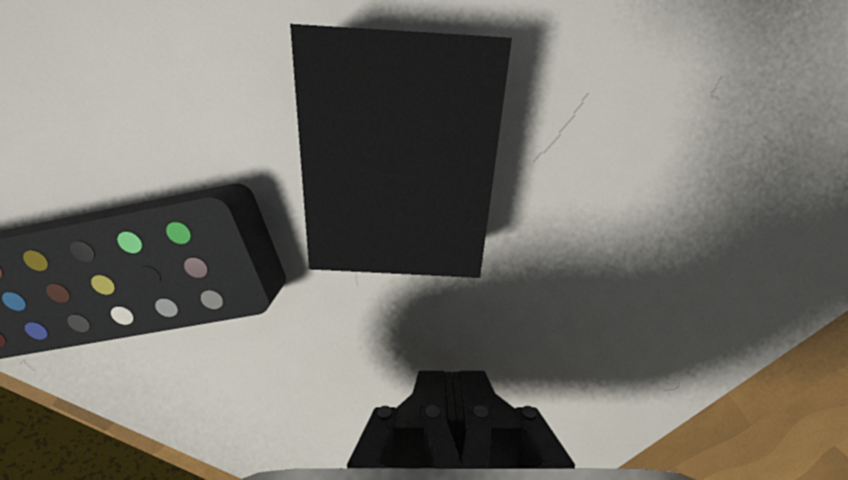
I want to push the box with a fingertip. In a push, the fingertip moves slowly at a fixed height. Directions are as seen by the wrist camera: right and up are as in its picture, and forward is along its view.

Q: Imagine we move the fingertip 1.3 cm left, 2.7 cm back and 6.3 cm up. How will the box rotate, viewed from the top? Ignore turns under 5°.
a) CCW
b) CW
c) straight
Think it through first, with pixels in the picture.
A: The push goes from (451, 391) to (415, 222).
In the picture, it goes mostly up.
The center of mass is at (400, 158).
The push's line passes through the center of mass.
Pushing up, through the center of mass, slides it with almost no turn.
Answer: c

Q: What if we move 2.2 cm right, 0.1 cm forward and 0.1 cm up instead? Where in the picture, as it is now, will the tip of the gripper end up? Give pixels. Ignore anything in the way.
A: (508, 388)
